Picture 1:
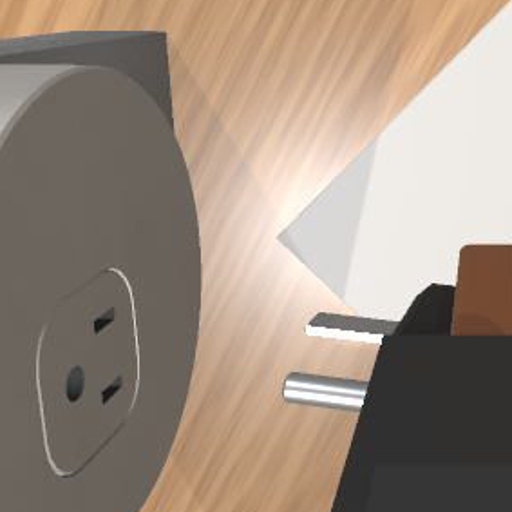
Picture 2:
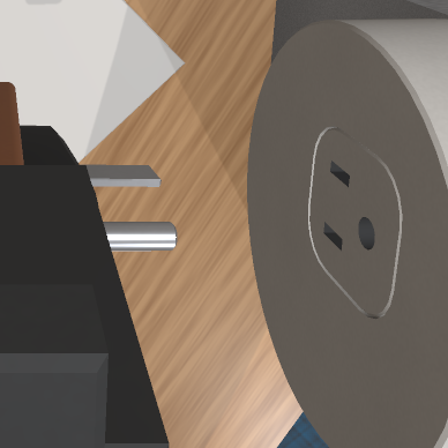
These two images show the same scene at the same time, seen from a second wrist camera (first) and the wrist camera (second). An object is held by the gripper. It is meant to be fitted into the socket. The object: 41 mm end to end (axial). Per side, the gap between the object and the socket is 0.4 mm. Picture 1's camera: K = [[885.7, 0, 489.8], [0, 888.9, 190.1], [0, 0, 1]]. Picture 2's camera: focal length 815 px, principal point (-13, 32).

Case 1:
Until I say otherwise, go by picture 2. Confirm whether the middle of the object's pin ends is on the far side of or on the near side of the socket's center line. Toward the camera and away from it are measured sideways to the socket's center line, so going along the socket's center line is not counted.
Far side
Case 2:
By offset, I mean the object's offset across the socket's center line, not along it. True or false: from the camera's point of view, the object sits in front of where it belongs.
False
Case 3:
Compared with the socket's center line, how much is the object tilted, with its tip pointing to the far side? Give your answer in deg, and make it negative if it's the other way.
+5.8
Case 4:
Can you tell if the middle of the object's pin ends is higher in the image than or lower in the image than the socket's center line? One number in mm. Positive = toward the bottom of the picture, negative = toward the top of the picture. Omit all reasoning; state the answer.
-0.5
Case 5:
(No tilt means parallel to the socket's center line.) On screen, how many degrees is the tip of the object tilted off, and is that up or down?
1.5°, down
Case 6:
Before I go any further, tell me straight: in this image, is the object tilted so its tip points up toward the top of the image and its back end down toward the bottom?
No
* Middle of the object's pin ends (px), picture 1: (299, 370)
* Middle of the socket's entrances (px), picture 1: (93, 367)
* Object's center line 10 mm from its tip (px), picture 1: (358, 378)
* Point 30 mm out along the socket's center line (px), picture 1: (272, 372)
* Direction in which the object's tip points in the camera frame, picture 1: [-0.99, -0.10, 0.12]
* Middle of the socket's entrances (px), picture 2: (349, 217)
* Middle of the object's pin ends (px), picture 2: (161, 220)
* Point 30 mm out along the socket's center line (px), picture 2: (186, 222)
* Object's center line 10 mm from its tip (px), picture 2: (107, 220)
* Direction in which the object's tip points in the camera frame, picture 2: [0.99, 0.03, 0.15]
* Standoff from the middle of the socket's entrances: 34.2 mm
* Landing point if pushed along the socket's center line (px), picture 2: (346, 215)
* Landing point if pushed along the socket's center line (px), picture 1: (96, 365)
